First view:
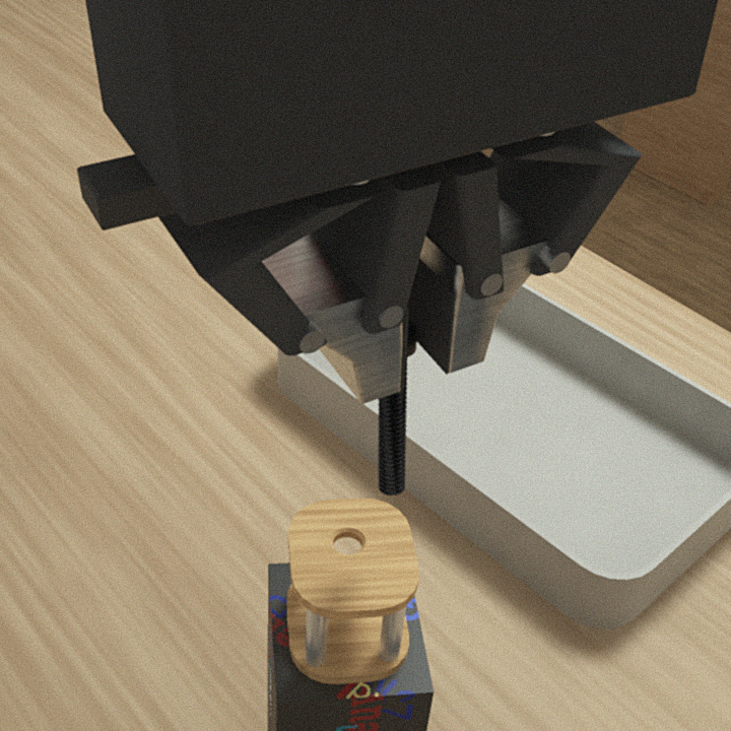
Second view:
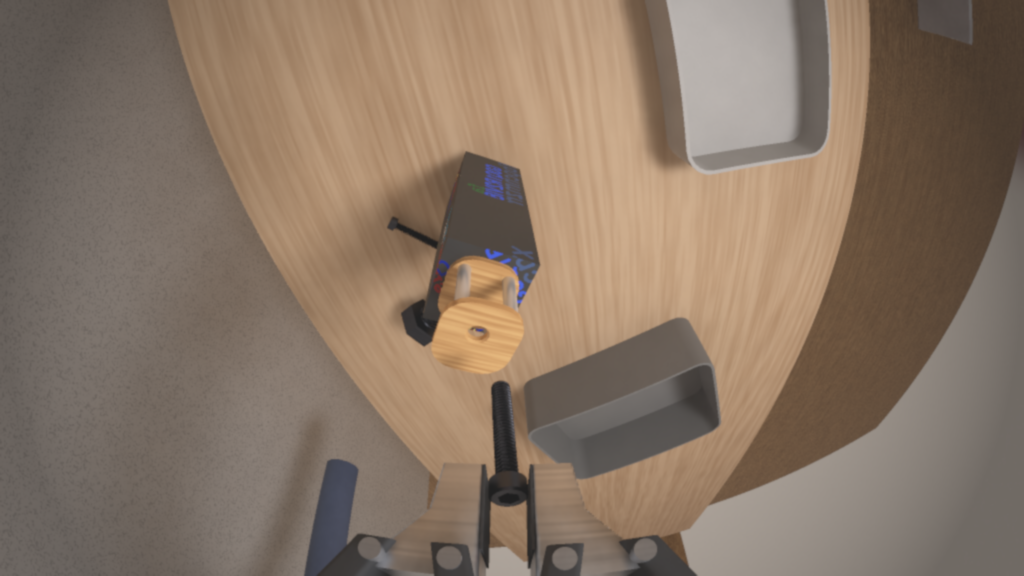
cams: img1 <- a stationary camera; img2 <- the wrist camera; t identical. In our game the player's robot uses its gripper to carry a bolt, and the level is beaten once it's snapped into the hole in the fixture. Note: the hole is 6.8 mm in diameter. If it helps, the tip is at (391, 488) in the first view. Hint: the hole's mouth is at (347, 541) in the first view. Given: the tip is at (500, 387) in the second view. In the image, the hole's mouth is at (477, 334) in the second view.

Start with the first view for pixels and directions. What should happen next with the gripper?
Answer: Swing the bolt's tail end 4.4 degrees right and 9.1 degrees toward the camera, pivoting on its tip. Shift the bolt 8.5 mm left. Then slide it straight in.
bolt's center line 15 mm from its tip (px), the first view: (392, 429)
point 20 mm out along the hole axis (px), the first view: (352, 479)
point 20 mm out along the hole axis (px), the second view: (476, 382)
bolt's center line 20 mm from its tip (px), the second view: (504, 437)
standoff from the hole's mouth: 18.5 mm
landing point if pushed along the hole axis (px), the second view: (498, 343)
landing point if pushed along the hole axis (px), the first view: (385, 545)
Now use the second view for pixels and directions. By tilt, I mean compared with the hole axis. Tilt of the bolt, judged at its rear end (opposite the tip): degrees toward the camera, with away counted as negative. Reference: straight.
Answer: 10.1°
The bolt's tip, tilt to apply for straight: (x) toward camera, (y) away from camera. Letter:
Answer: x
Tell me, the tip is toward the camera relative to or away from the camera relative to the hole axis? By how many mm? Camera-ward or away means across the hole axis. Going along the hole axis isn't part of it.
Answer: 4.4 mm away
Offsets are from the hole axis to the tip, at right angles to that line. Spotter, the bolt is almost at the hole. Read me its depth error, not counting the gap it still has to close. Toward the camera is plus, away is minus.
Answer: -4.4 mm
